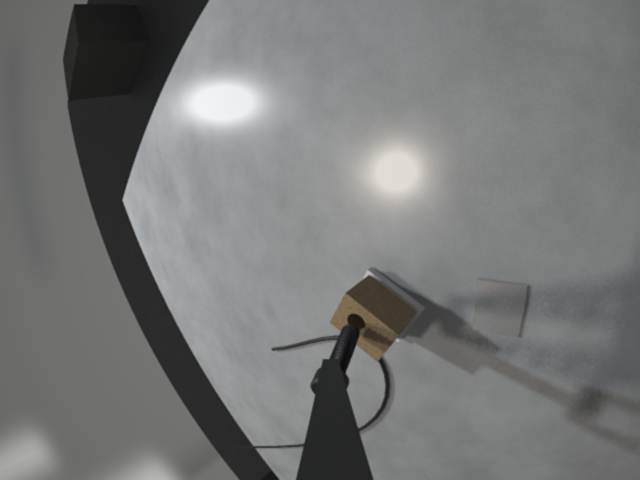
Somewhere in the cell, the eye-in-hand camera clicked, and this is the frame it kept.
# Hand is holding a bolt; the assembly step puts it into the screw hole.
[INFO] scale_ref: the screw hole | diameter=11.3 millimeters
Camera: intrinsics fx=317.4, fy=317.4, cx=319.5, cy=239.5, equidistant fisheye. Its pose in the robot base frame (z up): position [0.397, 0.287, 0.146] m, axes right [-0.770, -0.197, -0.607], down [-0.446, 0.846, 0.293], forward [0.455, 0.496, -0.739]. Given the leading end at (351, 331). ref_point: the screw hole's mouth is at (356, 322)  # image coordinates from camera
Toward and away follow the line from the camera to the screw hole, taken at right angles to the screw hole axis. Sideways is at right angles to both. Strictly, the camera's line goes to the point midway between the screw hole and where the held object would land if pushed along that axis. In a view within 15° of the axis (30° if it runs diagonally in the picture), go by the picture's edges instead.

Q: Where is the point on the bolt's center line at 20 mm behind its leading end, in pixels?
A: (340, 357)
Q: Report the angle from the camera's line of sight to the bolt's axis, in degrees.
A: 43°
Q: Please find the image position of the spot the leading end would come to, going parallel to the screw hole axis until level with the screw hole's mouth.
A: (355, 327)
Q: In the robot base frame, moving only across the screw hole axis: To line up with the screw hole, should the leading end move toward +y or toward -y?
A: -y
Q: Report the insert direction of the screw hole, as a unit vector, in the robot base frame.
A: [0.00, 0.00, -1.00]
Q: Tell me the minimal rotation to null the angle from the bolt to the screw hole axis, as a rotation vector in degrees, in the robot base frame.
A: [-1, 19, 0]
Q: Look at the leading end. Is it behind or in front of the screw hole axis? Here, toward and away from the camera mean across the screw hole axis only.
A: behind
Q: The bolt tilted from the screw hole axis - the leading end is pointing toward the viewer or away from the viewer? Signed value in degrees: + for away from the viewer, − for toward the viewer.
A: 8
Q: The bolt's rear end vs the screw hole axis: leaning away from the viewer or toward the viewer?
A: toward
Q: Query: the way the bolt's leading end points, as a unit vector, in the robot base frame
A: [0.33, 0.02, -0.94]
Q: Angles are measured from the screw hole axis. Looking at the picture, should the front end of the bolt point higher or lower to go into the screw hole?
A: lower
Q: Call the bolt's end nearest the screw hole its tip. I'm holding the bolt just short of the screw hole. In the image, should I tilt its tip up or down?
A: Down
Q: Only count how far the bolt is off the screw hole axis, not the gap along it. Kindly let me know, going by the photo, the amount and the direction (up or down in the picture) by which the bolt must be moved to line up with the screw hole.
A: Up, 1.4 mm
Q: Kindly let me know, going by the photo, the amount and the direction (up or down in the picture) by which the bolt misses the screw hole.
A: Down, 1.4 mm
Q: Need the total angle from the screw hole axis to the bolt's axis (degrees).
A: 19°
